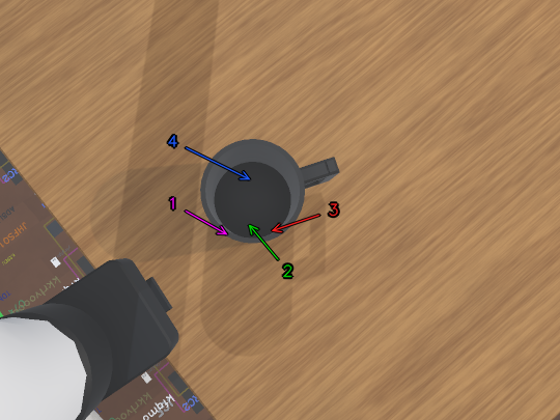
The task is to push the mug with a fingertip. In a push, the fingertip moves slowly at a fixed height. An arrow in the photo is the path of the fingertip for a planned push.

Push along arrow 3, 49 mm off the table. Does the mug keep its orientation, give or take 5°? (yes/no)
no
